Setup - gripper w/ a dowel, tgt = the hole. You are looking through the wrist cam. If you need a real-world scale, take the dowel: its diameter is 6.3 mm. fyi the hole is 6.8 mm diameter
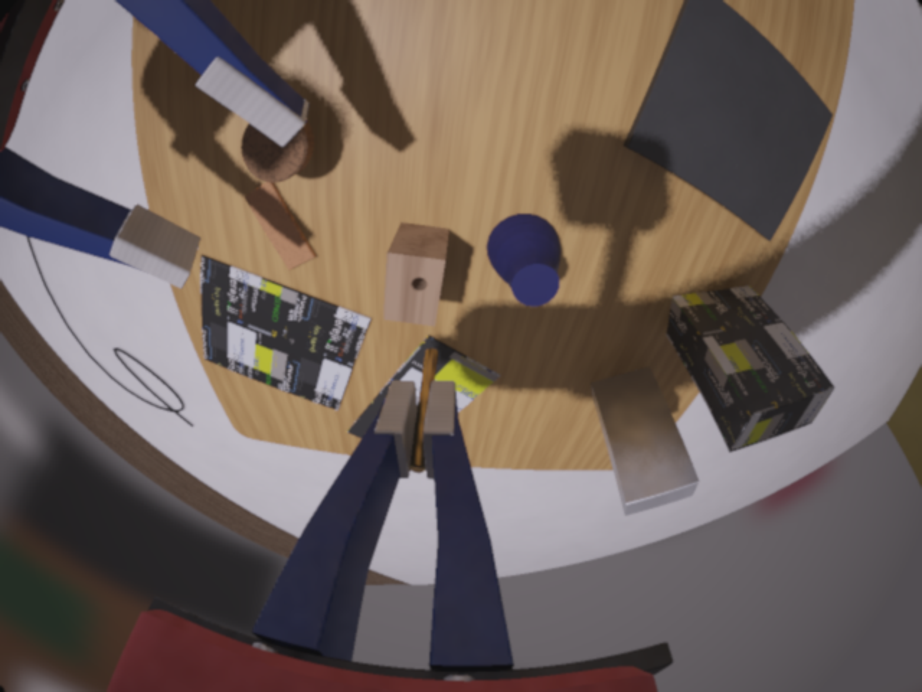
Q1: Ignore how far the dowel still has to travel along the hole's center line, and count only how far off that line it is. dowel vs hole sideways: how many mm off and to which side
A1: 10.5 mm, right
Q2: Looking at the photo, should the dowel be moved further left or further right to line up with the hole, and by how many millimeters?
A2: Further left, 10.5 mm
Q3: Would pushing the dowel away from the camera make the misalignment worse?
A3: Yes
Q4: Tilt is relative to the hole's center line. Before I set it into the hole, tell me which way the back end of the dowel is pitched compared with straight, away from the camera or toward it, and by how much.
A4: Away from the camera by 3°
